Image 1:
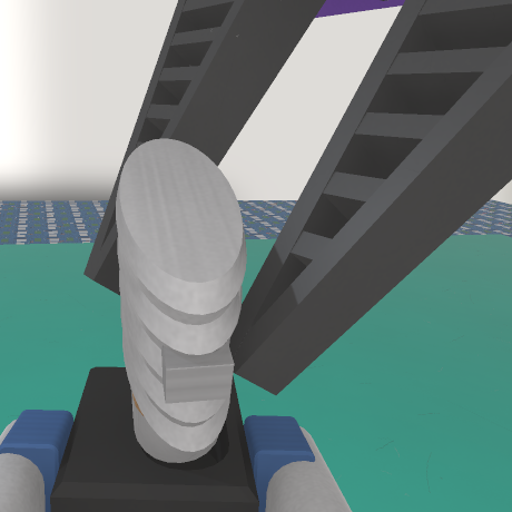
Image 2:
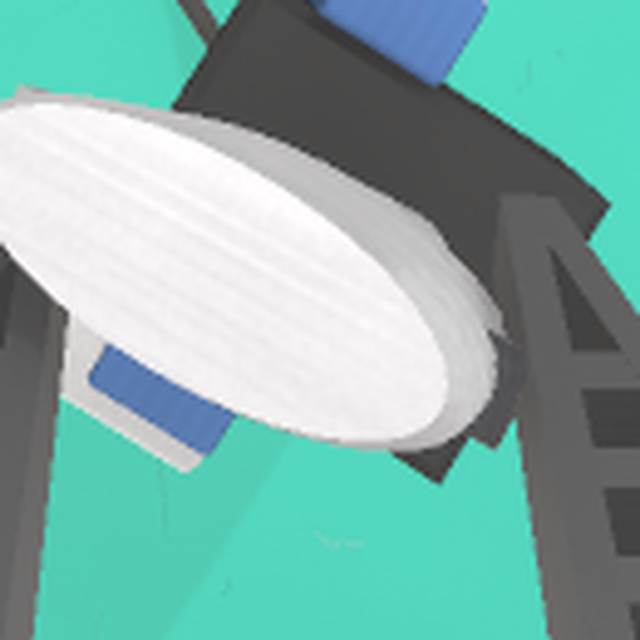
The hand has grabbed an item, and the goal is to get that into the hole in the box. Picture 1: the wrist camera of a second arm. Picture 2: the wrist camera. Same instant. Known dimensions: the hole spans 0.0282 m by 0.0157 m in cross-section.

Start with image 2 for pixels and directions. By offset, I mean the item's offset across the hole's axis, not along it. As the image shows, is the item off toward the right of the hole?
Yes

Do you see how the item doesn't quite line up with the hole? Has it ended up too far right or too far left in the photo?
It's ended up too far right.

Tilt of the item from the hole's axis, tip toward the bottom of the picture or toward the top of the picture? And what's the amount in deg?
Down, 9.8°

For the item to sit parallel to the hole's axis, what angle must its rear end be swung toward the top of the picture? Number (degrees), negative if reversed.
-9.8

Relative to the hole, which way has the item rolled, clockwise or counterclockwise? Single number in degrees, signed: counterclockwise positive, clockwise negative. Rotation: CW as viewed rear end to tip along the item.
+7.5

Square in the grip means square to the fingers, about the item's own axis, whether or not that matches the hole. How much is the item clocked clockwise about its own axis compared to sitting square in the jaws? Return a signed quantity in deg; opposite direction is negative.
+26.9

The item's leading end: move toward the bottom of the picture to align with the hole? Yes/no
Yes

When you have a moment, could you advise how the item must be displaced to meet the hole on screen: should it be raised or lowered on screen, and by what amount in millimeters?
Lowered, 2.0 mm

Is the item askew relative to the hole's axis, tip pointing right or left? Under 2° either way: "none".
Right

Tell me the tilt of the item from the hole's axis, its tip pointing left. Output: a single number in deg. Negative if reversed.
-14.7
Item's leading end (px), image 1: (172, 402)
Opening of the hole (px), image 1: (184, 421)
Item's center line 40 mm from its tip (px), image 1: (177, 213)
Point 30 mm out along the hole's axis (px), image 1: (190, 269)
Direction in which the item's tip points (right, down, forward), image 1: [-0.02, 0.80, 0.60]
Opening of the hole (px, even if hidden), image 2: (309, 261)
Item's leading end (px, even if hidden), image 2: (322, 249)
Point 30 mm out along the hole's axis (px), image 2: (318, 341)
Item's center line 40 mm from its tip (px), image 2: (203, 262)
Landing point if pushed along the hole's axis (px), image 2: (321, 240)
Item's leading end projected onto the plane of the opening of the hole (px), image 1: (171, 421)

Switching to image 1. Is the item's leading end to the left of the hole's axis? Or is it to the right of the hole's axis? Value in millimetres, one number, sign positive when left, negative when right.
+2.4

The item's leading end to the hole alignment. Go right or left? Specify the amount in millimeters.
Right, 2.4 mm
